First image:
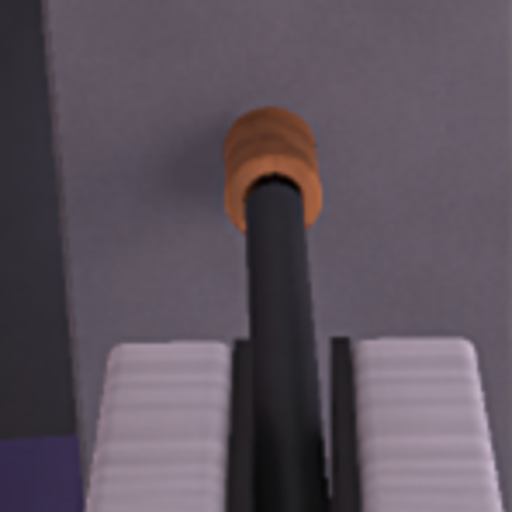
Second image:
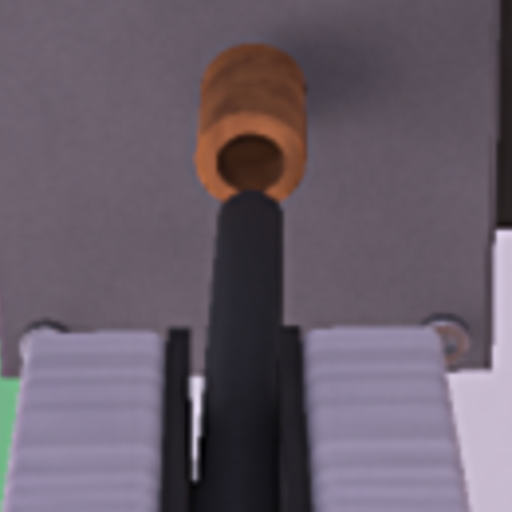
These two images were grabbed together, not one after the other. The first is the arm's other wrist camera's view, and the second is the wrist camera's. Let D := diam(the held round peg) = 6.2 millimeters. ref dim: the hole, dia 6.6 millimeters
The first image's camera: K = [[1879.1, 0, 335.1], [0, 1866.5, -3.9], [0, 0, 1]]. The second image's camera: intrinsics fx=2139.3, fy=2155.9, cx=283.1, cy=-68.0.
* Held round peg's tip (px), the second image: [250, 220]
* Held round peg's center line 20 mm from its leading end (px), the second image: [245, 322]

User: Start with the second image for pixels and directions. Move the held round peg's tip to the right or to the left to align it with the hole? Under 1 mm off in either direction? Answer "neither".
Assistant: neither
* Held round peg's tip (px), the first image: [274, 209]
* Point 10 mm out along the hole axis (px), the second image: [248, 222]

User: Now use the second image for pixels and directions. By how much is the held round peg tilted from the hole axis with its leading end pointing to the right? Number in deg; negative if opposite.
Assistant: 0
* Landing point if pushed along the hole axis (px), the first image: [272, 183]
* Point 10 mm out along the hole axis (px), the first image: [276, 241]

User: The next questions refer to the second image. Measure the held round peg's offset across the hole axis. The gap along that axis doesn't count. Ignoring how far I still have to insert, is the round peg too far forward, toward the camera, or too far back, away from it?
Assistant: It's too far back.

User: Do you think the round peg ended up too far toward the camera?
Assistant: No

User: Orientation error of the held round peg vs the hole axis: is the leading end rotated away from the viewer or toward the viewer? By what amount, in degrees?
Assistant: Away, 9°

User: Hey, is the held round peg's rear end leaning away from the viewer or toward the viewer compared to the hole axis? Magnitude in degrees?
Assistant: Toward, 9°
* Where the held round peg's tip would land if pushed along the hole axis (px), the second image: [252, 181]
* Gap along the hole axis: 6.6 mm
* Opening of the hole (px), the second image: [250, 163]
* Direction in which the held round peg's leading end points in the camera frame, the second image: [0.01, -0.29, 0.96]
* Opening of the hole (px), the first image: [273, 200]

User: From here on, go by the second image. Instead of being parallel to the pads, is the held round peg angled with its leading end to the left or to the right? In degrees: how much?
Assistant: Right, 2°
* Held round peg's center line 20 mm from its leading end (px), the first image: [281, 326]
